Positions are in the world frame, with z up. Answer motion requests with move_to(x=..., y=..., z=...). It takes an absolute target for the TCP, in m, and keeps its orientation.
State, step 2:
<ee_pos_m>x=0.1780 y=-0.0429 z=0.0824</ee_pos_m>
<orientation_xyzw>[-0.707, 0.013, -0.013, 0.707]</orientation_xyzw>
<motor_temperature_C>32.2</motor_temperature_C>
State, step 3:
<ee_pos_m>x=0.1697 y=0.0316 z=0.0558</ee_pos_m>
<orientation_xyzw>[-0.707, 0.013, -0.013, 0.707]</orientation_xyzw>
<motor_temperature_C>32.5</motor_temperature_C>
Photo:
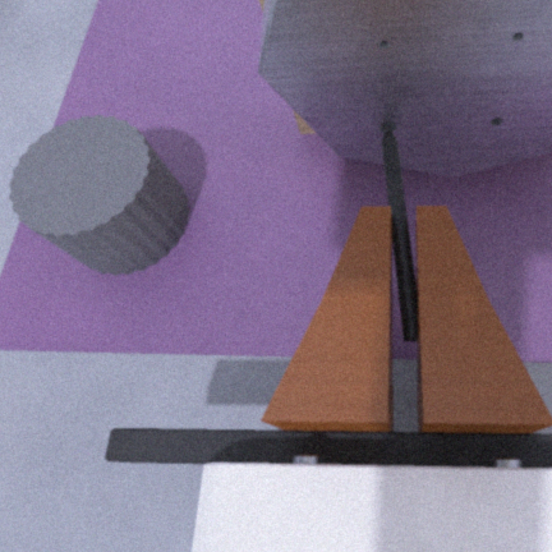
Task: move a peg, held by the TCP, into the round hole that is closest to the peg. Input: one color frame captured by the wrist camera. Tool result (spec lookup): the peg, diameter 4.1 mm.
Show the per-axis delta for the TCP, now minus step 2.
x=-0.0083 y=0.0745 z=-0.0266

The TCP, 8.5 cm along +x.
move_to(x=0.2547, y=0.0316, z=0.0558)
